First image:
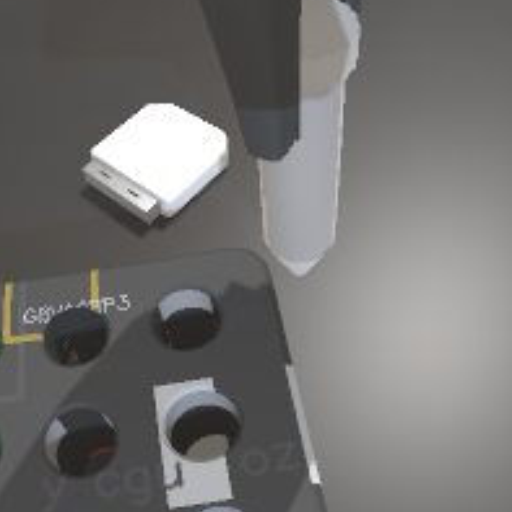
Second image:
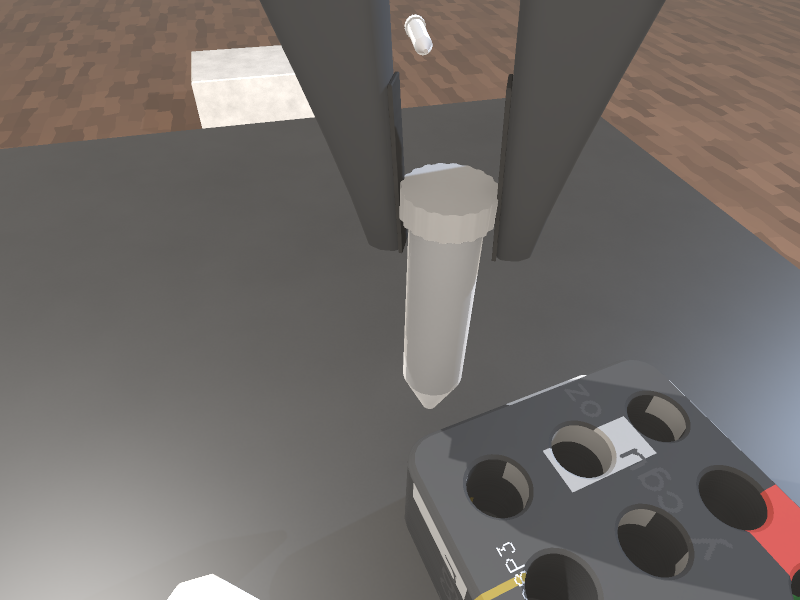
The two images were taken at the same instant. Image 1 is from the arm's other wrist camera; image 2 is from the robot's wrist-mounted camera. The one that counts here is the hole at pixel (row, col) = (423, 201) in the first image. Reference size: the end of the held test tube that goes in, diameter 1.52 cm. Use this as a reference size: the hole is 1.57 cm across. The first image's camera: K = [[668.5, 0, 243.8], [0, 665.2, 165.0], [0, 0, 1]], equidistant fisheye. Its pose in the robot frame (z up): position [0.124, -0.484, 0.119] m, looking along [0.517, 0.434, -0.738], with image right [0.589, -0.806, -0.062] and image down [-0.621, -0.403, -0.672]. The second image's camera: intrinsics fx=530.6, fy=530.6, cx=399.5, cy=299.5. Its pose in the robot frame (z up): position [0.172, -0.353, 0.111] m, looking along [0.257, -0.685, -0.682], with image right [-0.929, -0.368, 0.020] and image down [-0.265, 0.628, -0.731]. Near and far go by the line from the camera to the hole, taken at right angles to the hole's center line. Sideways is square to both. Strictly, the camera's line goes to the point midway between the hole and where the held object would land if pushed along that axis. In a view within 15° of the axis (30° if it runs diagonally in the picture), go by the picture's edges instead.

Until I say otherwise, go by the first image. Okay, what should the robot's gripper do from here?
Shift the held test tube 0.025 m left and 0.034 m closer to the camera. Then push it straight in.
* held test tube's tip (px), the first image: (299, 268)
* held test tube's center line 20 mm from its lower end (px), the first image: (299, 215)
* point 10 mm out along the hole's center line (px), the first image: (195, 405)
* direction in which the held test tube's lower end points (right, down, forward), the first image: [0.06, 0.67, 0.74]
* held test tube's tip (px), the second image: (429, 403)
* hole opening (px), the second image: (582, 448)
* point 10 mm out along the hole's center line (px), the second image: (592, 427)
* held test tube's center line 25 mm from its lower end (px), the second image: (435, 341)
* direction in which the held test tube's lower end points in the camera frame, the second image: [-0.02, 0.73, 0.68]
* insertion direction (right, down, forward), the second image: [-0.02, 0.73, 0.68]
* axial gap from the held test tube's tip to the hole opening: 0.003 m
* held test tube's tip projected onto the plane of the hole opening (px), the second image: (428, 409)
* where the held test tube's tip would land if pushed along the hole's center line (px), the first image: (299, 275)
